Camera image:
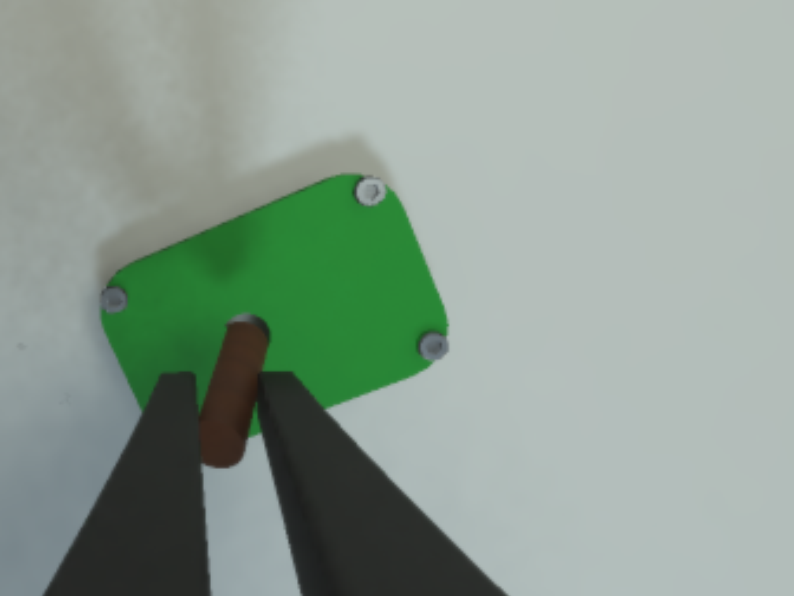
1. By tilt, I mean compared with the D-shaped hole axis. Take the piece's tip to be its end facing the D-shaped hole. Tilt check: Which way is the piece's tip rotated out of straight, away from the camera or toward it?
The tip is rotated 11.7° toward the camera.
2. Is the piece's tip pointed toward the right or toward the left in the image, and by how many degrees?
Toward the right, 16.9°
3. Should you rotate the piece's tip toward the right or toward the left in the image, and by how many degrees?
Toward the left, 16.9°
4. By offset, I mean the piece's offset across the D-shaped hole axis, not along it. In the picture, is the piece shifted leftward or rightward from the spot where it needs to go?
It's shifted leftward.
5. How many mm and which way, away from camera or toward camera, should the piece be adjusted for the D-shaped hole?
5.6 mm away from the camera.
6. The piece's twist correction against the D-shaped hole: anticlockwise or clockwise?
The twist correction is anticlockwise.
